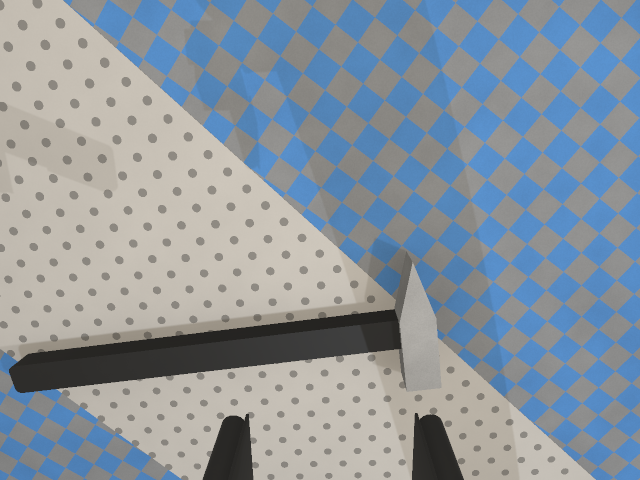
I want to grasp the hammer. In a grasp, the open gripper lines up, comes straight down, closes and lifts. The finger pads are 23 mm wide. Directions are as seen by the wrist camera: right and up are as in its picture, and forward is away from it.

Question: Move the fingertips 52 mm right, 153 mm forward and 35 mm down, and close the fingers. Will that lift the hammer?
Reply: Yes.

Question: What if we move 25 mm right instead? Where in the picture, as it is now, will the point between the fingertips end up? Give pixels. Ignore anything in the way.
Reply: [418, 447]

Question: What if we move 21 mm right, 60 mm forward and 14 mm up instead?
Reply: [376, 347]

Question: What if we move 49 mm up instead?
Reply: [331, 277]
